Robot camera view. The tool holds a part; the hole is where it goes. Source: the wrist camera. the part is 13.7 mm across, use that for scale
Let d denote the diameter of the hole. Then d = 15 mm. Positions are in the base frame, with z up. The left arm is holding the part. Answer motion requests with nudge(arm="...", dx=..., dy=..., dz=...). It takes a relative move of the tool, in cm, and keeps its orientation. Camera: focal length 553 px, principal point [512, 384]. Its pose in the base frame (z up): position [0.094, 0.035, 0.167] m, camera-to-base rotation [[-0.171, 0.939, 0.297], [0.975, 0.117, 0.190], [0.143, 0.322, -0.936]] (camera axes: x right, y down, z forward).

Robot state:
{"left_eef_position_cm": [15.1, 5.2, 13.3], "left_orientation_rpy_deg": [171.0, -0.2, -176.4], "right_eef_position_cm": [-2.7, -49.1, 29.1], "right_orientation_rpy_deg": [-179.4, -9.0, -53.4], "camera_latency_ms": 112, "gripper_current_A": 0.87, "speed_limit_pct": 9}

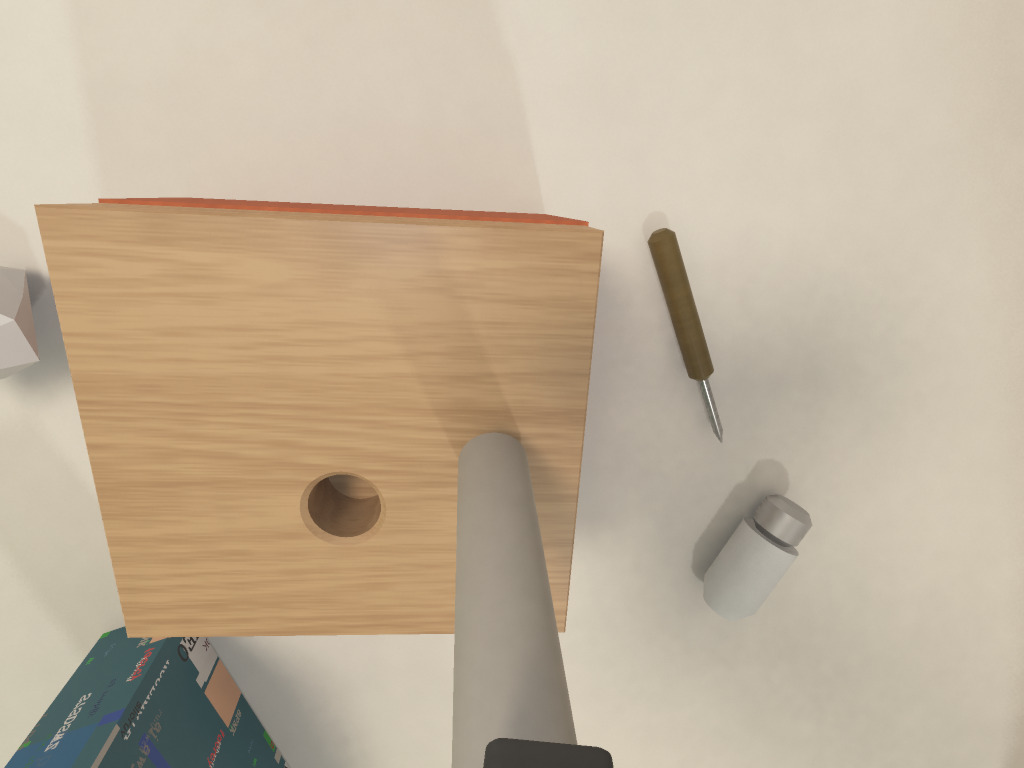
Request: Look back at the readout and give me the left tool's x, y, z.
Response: [15.1, 5.2, 13.3]
